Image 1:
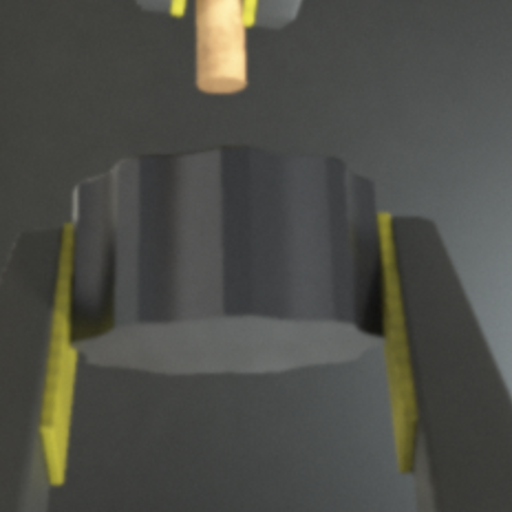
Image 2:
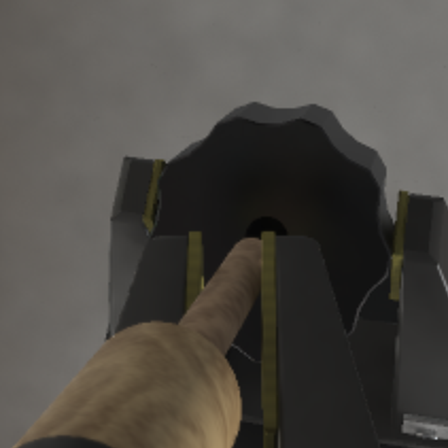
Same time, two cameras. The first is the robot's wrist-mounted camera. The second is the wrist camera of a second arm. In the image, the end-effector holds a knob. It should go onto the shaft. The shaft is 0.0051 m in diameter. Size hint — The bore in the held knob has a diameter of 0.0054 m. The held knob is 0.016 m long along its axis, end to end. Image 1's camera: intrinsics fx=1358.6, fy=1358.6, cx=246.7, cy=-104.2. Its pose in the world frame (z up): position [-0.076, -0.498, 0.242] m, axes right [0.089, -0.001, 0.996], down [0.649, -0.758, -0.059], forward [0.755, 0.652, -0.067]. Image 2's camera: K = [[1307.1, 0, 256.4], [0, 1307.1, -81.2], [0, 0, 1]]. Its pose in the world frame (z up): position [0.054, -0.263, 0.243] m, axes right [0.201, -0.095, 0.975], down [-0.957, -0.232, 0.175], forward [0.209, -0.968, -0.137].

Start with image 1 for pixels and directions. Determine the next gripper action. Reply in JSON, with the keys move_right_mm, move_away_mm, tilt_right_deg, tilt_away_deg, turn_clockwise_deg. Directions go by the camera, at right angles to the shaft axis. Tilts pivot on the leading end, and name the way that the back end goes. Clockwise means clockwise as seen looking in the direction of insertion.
{"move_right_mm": 0.0, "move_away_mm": 0.1, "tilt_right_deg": 0, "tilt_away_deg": 0, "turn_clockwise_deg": 0}
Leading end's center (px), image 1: (224, 191)
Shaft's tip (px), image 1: (221, 85)
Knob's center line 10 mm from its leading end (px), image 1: (226, 289)
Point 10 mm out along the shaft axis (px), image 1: (224, 175)
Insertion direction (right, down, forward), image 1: [-0.03, -0.88, 0.47]
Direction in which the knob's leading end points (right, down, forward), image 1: [-0.03, -0.88, 0.47]
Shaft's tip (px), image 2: (252, 260)
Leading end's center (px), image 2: (266, 238)
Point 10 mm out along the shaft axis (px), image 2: (264, 240)
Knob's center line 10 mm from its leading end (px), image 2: (277, 221)
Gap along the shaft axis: 11.7 mm
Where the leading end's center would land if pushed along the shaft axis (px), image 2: (252, 261)
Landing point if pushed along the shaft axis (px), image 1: (221, 84)
